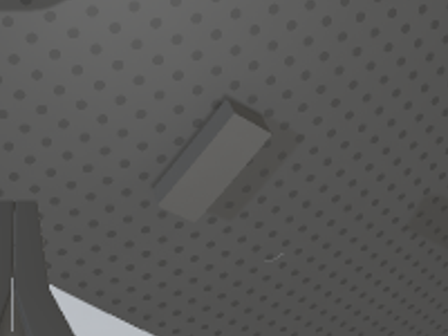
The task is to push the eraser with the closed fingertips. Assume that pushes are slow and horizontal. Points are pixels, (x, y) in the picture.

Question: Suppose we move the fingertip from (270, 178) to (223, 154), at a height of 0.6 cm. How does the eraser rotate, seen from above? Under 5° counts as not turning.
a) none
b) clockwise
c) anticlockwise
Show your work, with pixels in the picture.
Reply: In the picture, it goes mostly left.
The center of mass is at (210, 163).
The push's line passes above the center of mass.
Pushing left, above the center of mass, turns it counterclockwise.
Answer: c
